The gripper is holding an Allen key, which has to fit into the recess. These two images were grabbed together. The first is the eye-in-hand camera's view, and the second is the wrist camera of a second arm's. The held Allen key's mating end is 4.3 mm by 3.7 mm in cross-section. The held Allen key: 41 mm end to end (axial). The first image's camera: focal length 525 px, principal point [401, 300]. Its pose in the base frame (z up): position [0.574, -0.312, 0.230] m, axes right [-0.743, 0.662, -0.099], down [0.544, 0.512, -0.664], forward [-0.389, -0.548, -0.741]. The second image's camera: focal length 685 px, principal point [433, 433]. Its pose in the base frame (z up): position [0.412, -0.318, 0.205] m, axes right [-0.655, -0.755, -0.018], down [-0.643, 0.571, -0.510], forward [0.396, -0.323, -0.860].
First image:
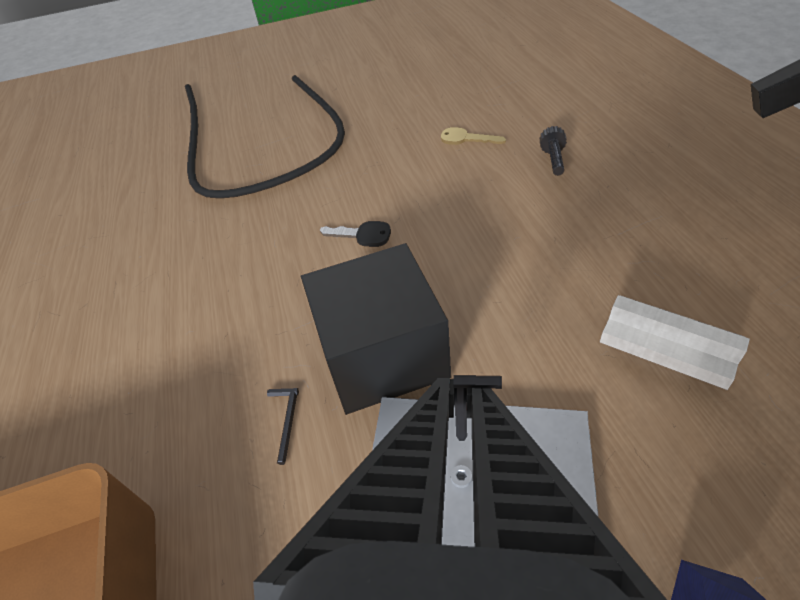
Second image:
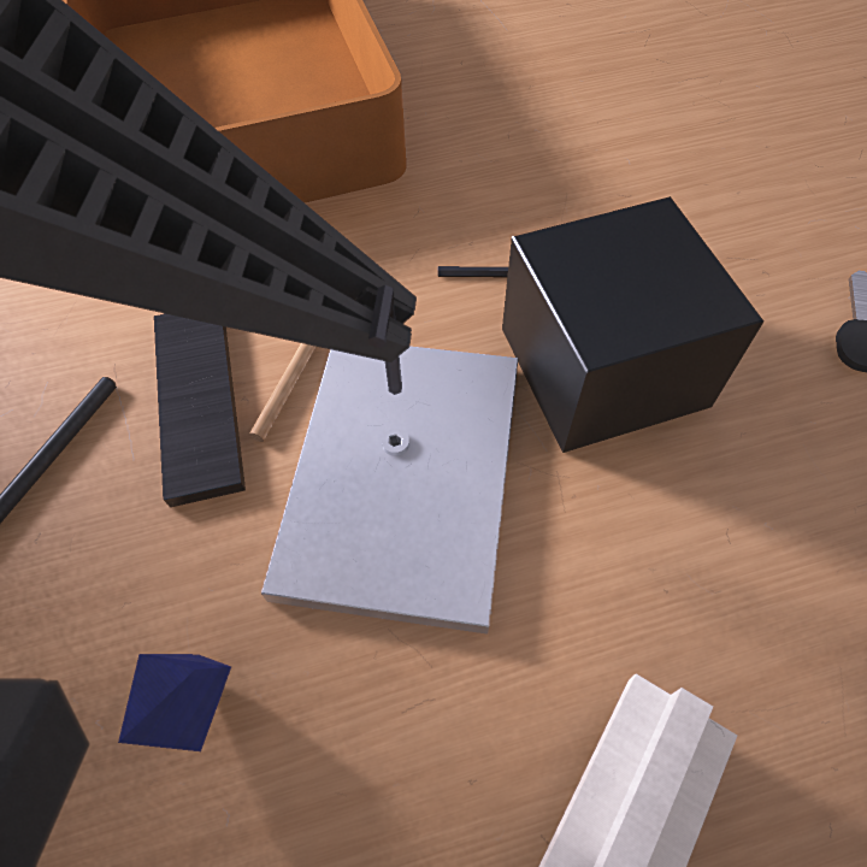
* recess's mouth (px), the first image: [461, 475]
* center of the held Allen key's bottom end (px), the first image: [461, 436]
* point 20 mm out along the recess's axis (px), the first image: [460, 454]
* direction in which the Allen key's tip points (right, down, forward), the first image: [0.10, 0.66, 0.74]
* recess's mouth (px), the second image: [395, 440]
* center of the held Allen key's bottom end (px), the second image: [395, 389]
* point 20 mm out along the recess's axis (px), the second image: [390, 407]
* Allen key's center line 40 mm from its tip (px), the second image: [384, 295]
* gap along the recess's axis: 3.1 cm
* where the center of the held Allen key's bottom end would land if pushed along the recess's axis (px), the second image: [401, 442]
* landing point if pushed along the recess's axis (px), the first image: [462, 470]
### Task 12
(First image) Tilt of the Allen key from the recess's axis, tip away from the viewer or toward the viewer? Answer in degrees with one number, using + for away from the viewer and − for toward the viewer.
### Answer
0
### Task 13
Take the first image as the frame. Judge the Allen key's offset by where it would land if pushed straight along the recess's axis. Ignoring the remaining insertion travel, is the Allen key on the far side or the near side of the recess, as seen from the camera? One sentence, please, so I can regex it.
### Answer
It is on the far side.
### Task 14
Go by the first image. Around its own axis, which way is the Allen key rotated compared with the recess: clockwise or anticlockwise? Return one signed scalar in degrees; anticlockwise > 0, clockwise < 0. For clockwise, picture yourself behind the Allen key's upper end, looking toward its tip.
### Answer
3
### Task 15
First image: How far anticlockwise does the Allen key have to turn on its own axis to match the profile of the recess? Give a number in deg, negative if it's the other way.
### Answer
-3
